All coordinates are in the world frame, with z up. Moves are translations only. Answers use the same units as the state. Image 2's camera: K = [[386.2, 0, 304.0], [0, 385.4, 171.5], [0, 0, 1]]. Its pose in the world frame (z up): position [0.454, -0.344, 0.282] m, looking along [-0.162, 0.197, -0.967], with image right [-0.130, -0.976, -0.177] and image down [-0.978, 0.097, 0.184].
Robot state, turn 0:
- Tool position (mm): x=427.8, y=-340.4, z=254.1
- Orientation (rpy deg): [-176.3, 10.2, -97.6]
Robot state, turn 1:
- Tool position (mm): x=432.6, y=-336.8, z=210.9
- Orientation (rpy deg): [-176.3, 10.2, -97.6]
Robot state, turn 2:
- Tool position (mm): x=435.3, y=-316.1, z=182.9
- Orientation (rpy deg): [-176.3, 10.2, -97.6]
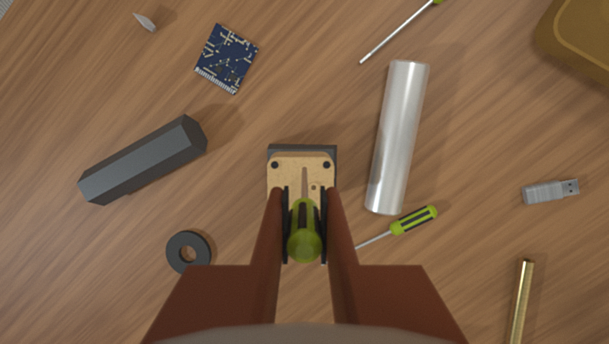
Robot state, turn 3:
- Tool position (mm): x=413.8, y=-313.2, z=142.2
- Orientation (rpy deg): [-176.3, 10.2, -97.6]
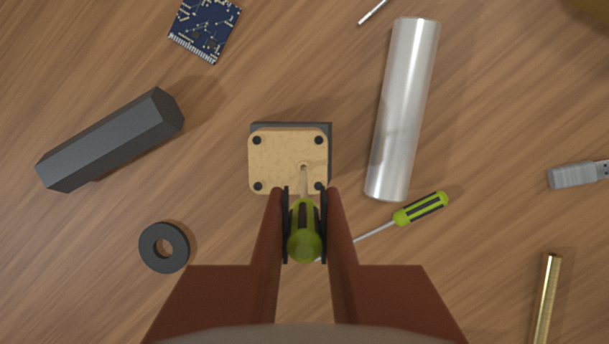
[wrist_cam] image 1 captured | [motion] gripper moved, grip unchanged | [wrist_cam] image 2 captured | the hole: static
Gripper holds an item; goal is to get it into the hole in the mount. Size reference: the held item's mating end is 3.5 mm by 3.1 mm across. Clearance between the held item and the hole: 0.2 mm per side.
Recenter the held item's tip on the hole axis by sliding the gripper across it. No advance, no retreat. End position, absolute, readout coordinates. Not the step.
x=414.6, y=-312.7, z=142.3
